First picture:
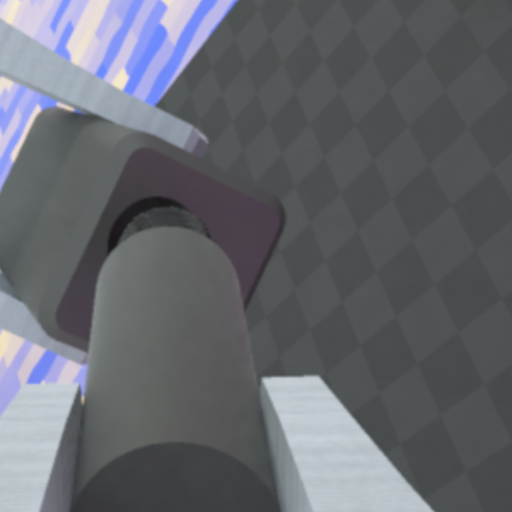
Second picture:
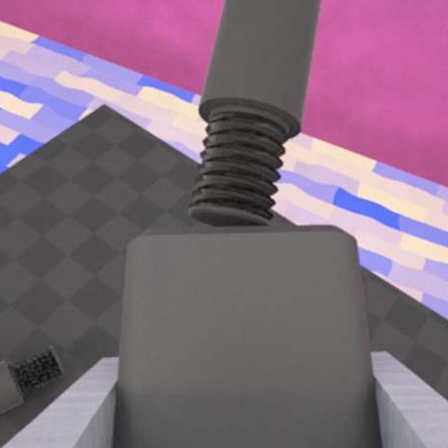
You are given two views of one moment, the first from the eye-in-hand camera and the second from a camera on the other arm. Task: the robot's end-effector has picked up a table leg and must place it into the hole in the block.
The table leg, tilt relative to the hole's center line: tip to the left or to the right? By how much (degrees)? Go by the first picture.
19° right
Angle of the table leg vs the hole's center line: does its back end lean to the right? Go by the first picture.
No
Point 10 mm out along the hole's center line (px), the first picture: x=175, y=258
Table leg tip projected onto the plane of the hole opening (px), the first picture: x=154, y=245
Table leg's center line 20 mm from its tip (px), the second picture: x=249, y=121
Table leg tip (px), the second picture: x=229, y=223
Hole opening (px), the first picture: x=154, y=245
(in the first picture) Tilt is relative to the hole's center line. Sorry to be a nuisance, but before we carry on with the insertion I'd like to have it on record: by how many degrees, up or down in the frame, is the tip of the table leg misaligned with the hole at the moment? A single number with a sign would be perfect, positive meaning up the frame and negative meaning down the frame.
+4°
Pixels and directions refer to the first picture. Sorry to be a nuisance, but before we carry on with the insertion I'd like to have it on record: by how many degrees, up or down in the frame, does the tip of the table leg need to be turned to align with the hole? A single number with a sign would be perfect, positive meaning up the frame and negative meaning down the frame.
-4°
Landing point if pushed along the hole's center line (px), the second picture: x=229, y=252
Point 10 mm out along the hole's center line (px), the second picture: x=228, y=203
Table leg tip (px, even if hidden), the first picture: x=166, y=253
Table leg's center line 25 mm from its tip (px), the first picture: x=168, y=308
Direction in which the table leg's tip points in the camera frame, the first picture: [0.01, -0.21, 0.98]
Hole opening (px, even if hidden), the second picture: x=229, y=252
